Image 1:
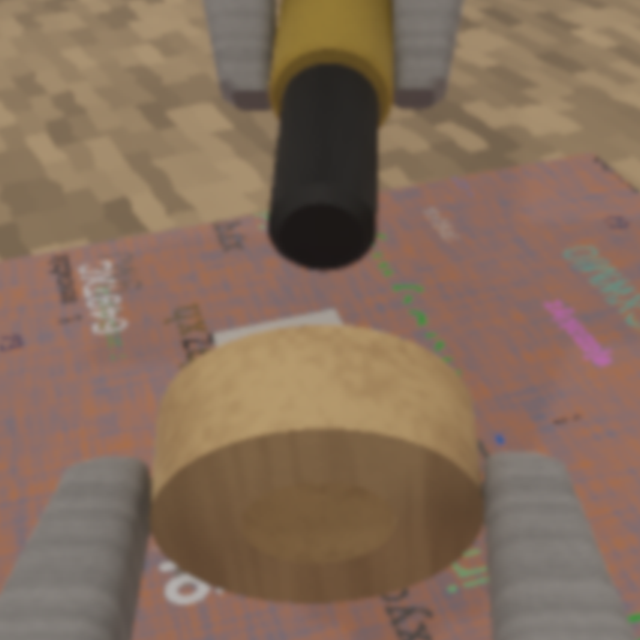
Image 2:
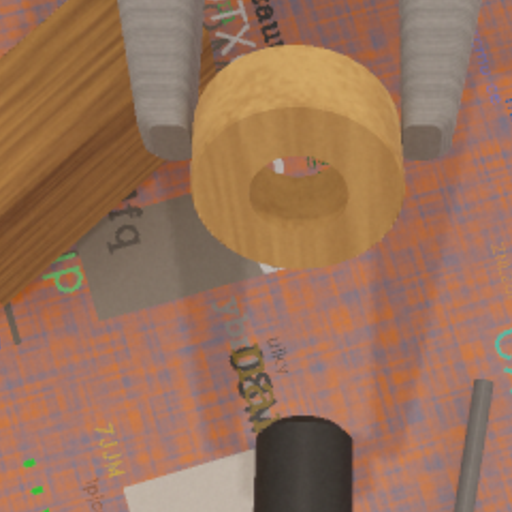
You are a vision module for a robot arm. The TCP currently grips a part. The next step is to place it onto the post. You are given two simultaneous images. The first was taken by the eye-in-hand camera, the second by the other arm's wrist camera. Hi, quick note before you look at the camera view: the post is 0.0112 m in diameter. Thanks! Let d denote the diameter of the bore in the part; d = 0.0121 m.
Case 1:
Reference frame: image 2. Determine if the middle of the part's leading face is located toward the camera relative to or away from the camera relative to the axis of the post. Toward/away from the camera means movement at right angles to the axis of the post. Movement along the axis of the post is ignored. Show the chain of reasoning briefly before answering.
Image 2: leading end at (298, 196), post at (304, 430)
Image 1: leading end at (317, 421), post at (321, 237)
Let g be the gap along the axis, d the offset away from image 2's camera, and s the offset to the right in image 2
s ≈ -1.3 mm
In image 2 it looks 28.1 mm out along the axis: 0.92 g - 0.4 d = 28.1
In image 1 it looks 15.2 mm out along the axis: 0.62 g + 0.77 d + 0.14 s = 15.2
Solving: g = 29.1 mm, d = -3.4 mm
So: Toward
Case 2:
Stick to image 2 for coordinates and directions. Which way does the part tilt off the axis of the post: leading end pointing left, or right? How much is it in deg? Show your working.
Leading end at (298, 196)
10 mm back along its center line: (297, 136)
If it were straight, that would be at (300, 127)
The difference has a component of 2.9 px left
At about 8.04 px/mm, that's 2.9 / 8.04 = 0.4 mm
Its rear end leans asin(0.4 / 10) = 2° that way, so its leading end points right
So: 2° right
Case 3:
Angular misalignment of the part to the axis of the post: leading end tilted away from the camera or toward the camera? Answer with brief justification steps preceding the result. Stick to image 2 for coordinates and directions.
Leading end at (298, 196)
10 mm back along its center line: (297, 136)
If it were straight, that would be at (300, 127)
The difference has a component of 9.1 px away from the camera
At about 5.64 px/mm, that's 9.1 / 5.64 = 1.6 mm
Its rear end leans asin(1.6 / 10) = 9° that way, so its leading end points toward the camera
So: Toward
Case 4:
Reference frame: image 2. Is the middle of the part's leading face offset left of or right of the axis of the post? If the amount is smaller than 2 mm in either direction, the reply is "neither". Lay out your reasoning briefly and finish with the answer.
Leading end at (298, 196), post at (304, 430)
Gap along the axis ≈ 29.1 mm
Pushed straight on, it lands at (293, 417)
Its miss has a component of 11.4 px left
Scale that way ≈ 8.78 px/mm
Offset = 11.4 / 8.78 = 1.3 mm
So: neither
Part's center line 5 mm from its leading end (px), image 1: (318, 473)
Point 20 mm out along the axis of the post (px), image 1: (312, 375)
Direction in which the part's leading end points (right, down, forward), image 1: [-0.06, -0.75, 0.66]
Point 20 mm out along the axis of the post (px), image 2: (307, 278)
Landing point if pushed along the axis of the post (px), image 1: (330, 208)
